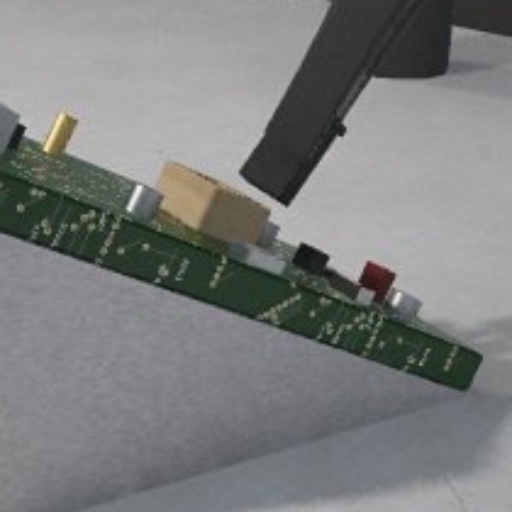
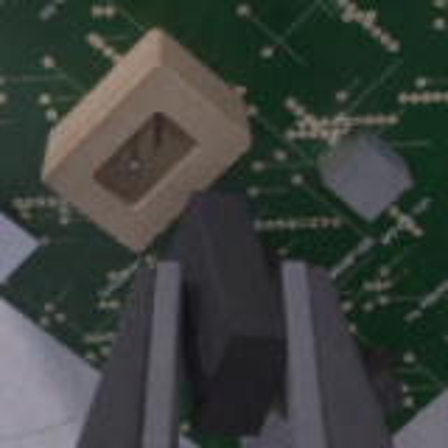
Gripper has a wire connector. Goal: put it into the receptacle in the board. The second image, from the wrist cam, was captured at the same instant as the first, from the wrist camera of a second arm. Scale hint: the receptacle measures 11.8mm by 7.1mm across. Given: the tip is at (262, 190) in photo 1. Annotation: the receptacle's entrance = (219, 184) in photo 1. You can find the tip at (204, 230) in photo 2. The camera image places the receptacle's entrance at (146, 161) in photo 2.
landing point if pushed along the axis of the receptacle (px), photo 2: (203, 217)
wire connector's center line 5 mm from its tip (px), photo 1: (276, 170)
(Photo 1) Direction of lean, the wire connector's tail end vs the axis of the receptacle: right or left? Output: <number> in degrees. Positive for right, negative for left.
10
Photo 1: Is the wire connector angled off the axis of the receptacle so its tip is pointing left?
yes
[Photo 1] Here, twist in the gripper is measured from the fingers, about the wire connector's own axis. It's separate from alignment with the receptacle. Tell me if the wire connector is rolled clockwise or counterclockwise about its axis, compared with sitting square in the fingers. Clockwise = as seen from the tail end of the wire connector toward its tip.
clockwise
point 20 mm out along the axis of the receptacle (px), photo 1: (261, 95)
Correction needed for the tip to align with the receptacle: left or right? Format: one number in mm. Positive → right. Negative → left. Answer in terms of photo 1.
-8.6
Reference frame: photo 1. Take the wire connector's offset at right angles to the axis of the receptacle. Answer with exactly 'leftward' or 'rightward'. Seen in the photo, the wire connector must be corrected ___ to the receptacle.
leftward
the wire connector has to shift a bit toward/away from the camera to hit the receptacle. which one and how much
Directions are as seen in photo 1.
toward, 5.3 mm
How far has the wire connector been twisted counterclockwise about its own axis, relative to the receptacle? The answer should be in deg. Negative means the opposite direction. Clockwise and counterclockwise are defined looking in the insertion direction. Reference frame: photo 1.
27
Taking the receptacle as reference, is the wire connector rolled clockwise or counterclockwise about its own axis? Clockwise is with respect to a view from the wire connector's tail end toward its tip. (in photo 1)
counterclockwise
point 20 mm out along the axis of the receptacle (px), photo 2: (143, 276)
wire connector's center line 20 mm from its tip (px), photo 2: (243, 380)
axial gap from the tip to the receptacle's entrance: 2.4 mm
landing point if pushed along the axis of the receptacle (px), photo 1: (257, 200)
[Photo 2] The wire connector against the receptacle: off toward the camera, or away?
away
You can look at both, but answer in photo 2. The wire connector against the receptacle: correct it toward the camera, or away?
toward the camera
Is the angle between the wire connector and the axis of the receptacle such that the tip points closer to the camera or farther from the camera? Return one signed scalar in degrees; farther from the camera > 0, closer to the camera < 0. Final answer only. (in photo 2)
-8
